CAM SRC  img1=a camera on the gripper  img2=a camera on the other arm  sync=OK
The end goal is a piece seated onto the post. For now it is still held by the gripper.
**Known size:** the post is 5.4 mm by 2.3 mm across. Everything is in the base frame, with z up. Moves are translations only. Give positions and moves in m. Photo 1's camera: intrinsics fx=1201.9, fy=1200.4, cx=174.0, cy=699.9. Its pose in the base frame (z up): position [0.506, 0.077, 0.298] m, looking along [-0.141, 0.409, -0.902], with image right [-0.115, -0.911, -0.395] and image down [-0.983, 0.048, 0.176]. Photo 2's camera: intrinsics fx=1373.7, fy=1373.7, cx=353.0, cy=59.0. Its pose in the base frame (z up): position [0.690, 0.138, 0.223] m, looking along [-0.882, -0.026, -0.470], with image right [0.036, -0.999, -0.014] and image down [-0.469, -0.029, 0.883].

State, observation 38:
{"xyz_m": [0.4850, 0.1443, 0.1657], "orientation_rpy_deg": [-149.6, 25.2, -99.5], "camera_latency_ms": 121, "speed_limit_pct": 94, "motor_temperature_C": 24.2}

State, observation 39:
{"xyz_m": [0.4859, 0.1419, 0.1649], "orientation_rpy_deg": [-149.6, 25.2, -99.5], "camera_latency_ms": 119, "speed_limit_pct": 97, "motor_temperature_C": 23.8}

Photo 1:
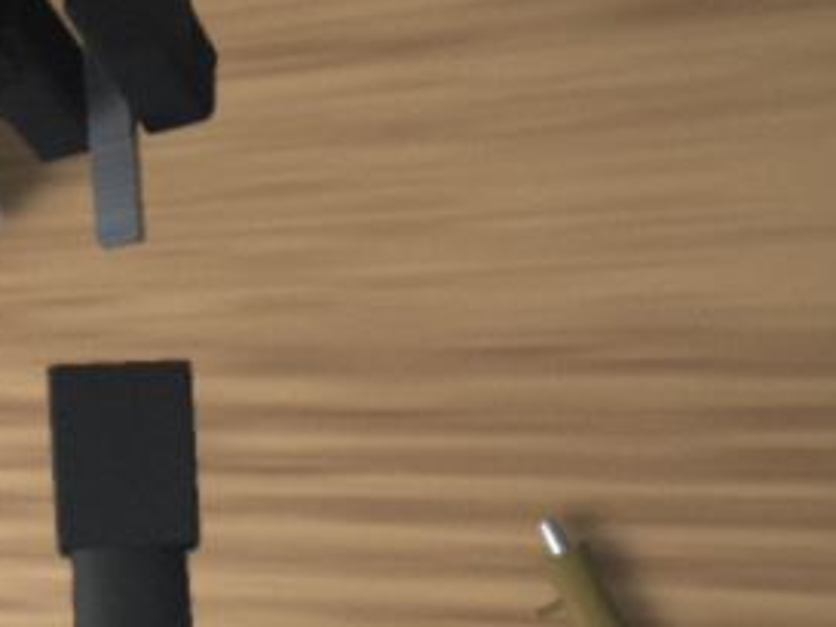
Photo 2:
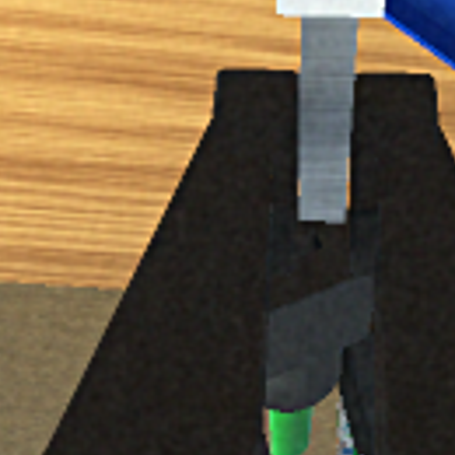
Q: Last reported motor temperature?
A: 23.8 C

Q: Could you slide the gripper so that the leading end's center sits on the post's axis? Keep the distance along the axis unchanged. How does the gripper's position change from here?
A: [0.0003, -0.0028, 0.0029]

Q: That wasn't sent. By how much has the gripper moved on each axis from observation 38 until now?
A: [0.0009, -0.0024, -0.0008]
